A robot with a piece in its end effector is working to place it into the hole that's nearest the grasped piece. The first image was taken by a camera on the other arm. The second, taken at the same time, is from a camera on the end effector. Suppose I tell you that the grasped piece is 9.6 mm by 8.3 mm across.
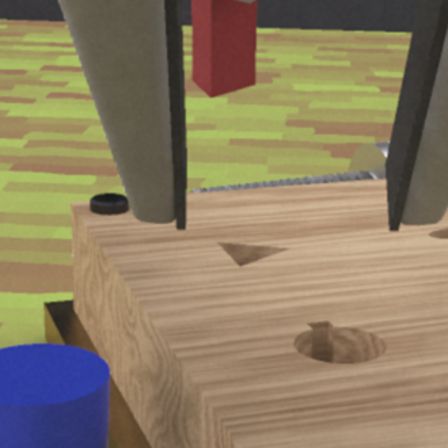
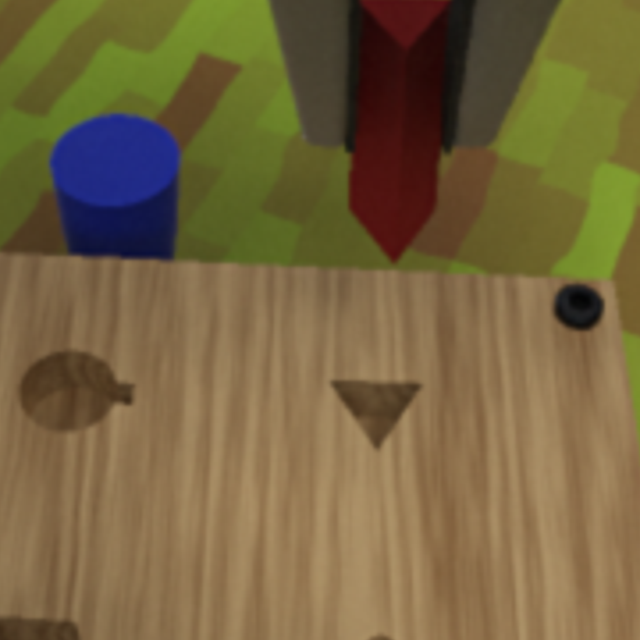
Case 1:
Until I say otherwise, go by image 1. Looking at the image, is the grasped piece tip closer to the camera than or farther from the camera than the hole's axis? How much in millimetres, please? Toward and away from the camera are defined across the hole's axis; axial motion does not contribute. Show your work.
Image 1: tip at [219, 87], hole at [249, 252]
Image 2: tip at [392, 228], hole at [376, 404]
Let g be the gap along the axis, d the offset away from image 1's camera, and s the offset to the right in image 1
s ≈ -4.9 mm
In image 1 it looks 23.6 mm out along the axis: 0.94 g + 0.33 d = 23.6
In image 2 it looks -1.1 mm across the axis (right is positive): 0.98 d - 0.18 s = -1.1
Solving: g = 25.8 mm, d = -2.0 mm
Final answer: 2.0 mm closer
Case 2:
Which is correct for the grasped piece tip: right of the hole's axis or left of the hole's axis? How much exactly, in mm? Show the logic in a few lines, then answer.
Tip at [219, 87], hole at [249, 252]
Gap along the axis ≈ 25.8 mm
Pushed straight in, it lands at [217, 255]
Its miss has a component of 31.8 px left
Scale that way ≈ 6.55 px/mm
Offset = 31.8 / 6.55 = 4.9 mm
Final answer: 4.9 mm left
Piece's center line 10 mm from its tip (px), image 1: [219, 18]
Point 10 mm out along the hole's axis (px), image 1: [250, 189]
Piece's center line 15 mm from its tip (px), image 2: [398, 124]
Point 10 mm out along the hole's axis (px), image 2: [383, 354]
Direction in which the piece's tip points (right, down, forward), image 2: [-0.02, 0.68, 0.73]
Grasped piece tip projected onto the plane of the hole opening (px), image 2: [372, 369]
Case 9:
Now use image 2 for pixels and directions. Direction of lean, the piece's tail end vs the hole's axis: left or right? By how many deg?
3 deg left
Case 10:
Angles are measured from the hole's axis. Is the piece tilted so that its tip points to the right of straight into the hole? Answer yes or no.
yes
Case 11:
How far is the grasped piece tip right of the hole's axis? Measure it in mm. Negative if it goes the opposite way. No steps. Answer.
-1.1
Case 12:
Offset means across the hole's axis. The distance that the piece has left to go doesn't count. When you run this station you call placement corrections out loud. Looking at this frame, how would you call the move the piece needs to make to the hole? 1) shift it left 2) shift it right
2
